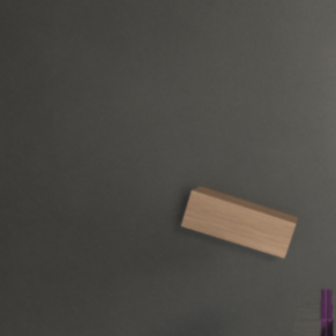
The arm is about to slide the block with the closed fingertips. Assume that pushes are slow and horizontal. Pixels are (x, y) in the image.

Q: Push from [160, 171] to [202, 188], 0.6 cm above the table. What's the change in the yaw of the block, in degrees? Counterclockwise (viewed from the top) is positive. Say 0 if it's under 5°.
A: 0
